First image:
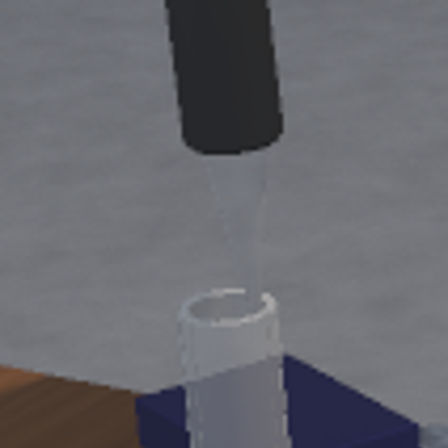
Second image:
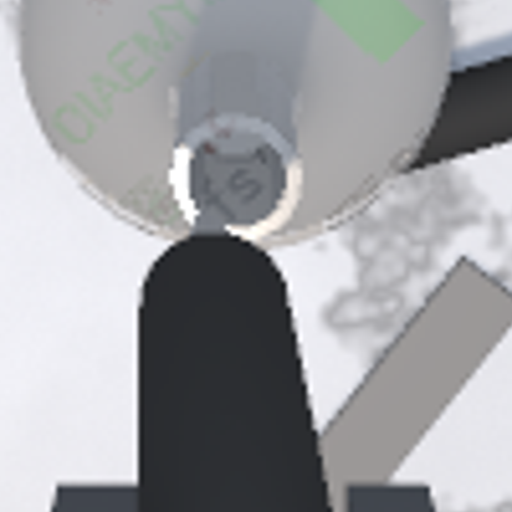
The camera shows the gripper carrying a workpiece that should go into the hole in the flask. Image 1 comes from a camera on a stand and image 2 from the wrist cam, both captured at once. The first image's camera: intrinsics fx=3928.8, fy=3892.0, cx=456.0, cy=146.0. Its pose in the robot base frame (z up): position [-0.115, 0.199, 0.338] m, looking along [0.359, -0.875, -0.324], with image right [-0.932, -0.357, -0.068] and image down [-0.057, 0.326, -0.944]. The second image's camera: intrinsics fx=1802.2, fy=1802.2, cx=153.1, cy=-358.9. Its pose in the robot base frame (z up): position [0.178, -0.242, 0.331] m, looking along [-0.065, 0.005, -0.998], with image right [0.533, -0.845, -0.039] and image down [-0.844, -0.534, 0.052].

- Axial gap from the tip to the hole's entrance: 1.5 mm
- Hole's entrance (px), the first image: (226, 307)
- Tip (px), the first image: (254, 302)
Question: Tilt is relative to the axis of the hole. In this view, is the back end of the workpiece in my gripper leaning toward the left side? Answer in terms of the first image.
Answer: Yes
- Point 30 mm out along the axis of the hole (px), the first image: (208, 113)
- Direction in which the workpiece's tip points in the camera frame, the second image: [-0.01, -0.03, 1.00]
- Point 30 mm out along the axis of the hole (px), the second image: (238, 288)
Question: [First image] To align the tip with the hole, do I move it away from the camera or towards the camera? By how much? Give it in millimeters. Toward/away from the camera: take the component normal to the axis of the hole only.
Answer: 3.0 mm away
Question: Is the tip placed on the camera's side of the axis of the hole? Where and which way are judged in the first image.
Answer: Yes
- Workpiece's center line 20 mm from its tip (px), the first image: (238, 172)
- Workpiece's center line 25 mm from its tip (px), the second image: (214, 303)
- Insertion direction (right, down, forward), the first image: [0.07, 0.94, 0.32]
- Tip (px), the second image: (205, 214)
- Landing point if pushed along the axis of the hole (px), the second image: (205, 210)
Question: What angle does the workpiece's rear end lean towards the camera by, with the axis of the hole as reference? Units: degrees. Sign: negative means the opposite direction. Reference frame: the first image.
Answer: -2
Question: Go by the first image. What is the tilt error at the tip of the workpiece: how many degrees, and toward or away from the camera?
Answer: 2° toward the camera
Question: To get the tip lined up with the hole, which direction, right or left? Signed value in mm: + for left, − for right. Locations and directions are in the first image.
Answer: 4.0
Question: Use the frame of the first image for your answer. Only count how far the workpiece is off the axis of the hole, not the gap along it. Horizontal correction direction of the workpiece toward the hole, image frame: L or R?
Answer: L
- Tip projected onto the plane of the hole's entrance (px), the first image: (255, 312)
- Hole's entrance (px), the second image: (236, 178)
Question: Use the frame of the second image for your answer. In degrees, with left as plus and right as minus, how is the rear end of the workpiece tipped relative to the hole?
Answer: -3°
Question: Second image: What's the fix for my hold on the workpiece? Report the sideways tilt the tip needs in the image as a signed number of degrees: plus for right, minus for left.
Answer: 3°
